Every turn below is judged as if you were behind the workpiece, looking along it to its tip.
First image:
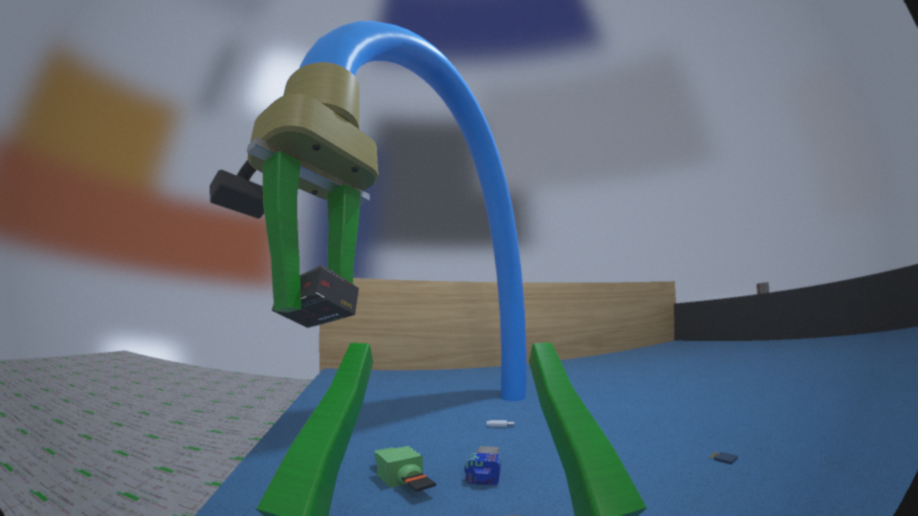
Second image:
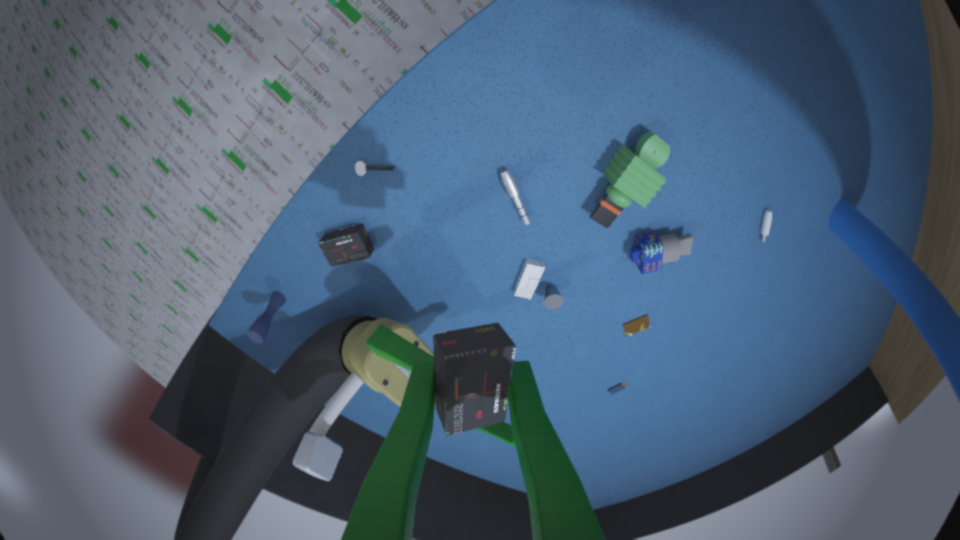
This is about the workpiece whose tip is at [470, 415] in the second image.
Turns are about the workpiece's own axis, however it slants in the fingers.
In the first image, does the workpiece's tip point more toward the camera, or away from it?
Toward
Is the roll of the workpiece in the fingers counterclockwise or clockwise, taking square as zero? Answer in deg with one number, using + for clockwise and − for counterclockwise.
-19.7
